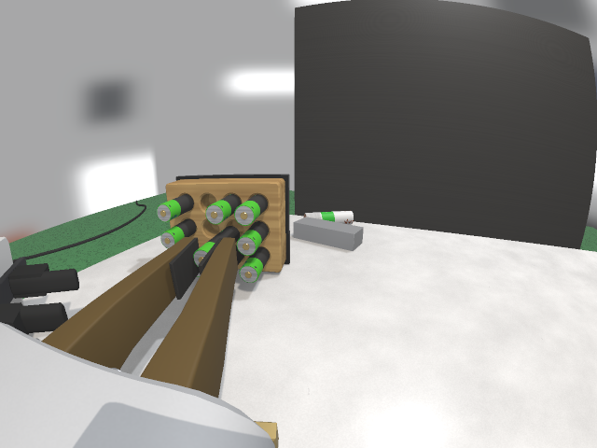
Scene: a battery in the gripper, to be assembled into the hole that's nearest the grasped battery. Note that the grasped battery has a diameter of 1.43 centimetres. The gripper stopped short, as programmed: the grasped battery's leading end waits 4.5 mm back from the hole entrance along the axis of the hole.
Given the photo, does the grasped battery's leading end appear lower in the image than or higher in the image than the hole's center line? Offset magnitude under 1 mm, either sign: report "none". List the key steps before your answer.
Tip at (231, 234), hole at (233, 229)
Gap along the axis ≈ 4.5 mm
Pushed straight in, it lands at (233, 232)
Its miss has a component of 2.7 px toward the bottom of the picture
Scale that way ≈ 1.17 px/mm
Offset = 2.7 / 1.17 = 2.3 mm
So: Lower
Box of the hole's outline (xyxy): [225, 220, 242, 238]
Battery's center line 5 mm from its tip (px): (229, 236)
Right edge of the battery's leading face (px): (240, 234)
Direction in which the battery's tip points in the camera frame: [0.15, -0.29, 0.94]
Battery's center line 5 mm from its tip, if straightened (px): (229, 236)
